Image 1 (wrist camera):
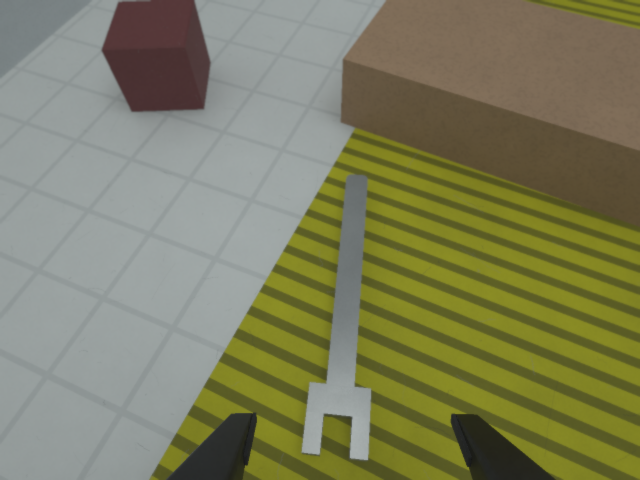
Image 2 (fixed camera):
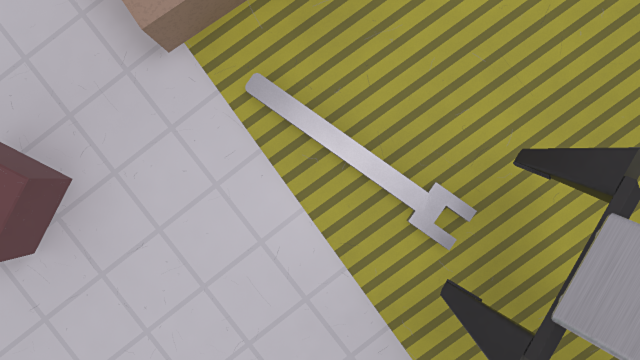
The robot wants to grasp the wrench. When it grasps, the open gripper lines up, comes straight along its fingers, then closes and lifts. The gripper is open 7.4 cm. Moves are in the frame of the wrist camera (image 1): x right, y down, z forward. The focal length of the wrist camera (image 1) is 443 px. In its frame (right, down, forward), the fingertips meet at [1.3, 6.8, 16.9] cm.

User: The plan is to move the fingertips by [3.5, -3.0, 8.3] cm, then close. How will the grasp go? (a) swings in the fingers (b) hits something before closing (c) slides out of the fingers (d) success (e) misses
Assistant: b

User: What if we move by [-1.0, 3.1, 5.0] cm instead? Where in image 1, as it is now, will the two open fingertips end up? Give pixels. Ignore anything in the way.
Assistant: [251, 438] and [400, 439]

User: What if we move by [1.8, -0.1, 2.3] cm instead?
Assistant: [305, 393] and [475, 393]

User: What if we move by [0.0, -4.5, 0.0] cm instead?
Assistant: [256, 300] and [450, 300]

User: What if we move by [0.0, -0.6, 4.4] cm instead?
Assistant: [269, 368] and [423, 368]

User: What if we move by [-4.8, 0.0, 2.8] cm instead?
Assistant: [157, 391] and [323, 392]

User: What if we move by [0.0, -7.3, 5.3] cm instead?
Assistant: [271, 228] and [419, 228]

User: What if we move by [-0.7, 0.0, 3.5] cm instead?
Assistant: [252, 386] and [413, 387]
